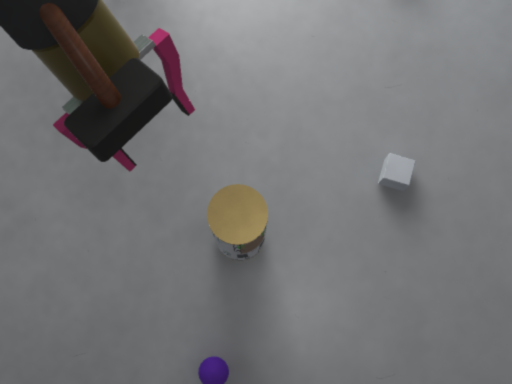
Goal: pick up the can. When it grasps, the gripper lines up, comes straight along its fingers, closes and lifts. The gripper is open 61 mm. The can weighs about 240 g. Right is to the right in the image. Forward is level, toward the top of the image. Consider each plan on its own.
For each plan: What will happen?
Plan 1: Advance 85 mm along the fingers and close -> The fingers miss it, and close on air.
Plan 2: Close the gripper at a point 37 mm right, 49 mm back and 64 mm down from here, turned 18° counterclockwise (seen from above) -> The fingers miss it, and close on air.
